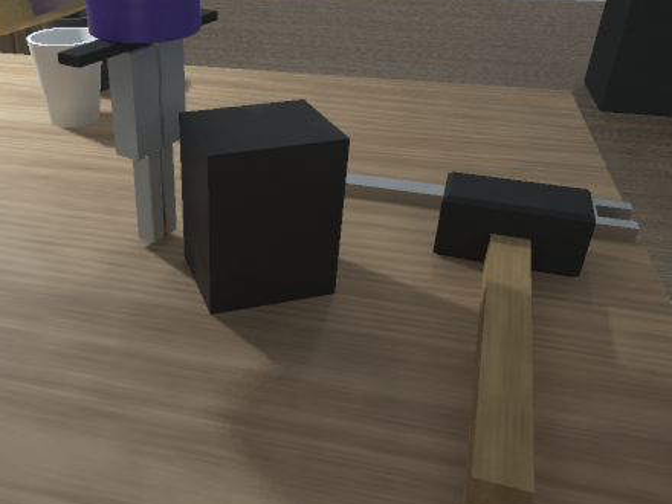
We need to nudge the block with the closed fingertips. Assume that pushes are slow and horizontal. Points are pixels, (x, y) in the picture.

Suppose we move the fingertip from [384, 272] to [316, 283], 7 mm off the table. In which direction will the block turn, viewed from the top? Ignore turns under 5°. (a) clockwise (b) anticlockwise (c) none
a
